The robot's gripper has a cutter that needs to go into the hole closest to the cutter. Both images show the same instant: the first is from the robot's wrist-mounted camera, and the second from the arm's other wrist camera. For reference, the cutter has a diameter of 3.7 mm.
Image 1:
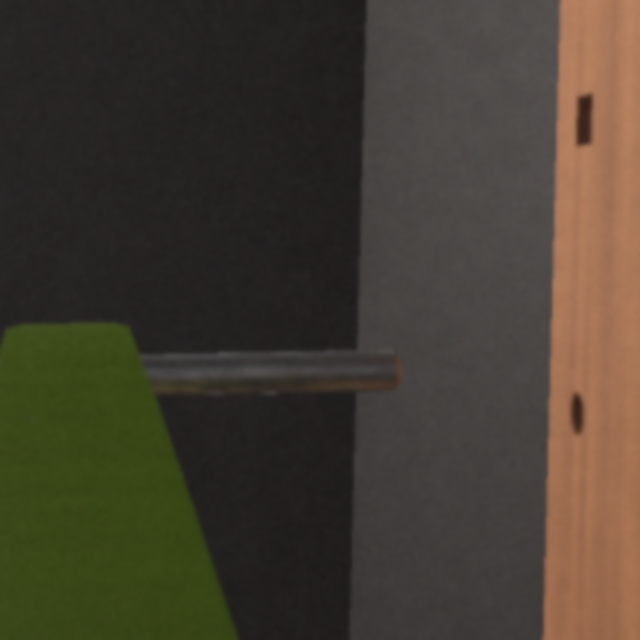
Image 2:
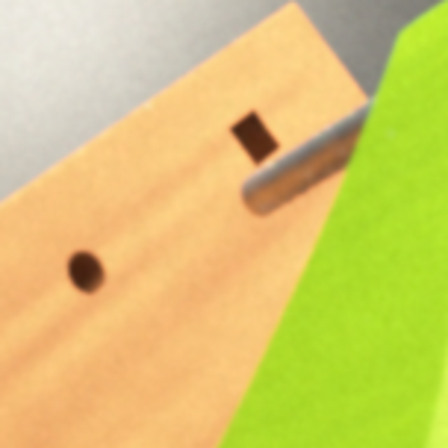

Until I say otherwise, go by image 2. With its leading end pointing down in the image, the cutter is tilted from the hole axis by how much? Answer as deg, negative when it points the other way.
-4
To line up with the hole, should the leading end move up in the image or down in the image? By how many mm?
3.8 mm up
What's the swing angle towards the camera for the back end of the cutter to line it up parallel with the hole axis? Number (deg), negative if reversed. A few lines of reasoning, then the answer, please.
If it were straight, the cutter would be seen about 48° from end-on
It's seen about 43° from end-on
Its back end leans 48 - 43 = 5° towards the camera, so its leading end points away from the camera
=> -5
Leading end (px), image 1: (397, 370)
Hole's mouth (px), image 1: (576, 414)
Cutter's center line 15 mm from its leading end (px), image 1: (234, 373)
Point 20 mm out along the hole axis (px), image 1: (361, 398)
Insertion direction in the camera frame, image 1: [1.00, 0.06, -0.07]
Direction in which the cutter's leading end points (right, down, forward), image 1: [1.00, -0.02, 0.00]
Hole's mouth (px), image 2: (87, 272)
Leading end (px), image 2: (255, 197)
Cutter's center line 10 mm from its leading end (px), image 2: (329, 152)
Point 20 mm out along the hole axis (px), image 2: (225, 163)
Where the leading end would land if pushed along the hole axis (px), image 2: (135, 289)
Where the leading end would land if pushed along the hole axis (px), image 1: (590, 384)
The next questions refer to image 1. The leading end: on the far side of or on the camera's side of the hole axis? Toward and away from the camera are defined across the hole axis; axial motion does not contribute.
Camera's side
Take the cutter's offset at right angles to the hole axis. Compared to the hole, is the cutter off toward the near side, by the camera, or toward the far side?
Toward the near side, 4.2 mm.
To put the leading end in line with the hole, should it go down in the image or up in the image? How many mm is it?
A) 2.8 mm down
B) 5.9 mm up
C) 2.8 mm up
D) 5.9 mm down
A
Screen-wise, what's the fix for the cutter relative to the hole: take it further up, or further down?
Take it further down on the screen.
